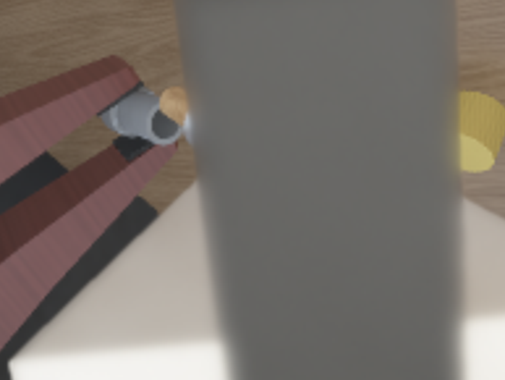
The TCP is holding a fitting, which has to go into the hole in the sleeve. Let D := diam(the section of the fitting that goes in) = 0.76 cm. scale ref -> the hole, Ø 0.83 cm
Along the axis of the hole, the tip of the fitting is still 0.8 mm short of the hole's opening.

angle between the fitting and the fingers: 36 degrees
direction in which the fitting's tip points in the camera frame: [-0.57, -0.37, 0.74]
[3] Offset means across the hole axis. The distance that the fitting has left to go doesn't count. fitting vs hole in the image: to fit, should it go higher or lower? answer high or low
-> low
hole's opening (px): (165,122)
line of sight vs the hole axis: 32 degrees
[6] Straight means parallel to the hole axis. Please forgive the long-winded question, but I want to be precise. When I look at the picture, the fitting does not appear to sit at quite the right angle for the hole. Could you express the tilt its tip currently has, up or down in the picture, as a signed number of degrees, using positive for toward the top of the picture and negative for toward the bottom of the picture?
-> +10°
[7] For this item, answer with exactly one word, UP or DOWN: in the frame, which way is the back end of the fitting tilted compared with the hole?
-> DOWN
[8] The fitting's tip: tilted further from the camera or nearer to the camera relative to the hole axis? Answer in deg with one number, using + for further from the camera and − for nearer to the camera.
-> -6
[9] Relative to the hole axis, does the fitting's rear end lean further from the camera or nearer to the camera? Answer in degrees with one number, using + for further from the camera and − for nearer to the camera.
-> 6
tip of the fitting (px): (171,100)
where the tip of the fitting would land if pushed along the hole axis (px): (170,99)
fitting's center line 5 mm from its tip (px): (182,107)
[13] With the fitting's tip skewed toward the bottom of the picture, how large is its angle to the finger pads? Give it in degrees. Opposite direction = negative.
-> -11
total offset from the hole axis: 5.9 mm
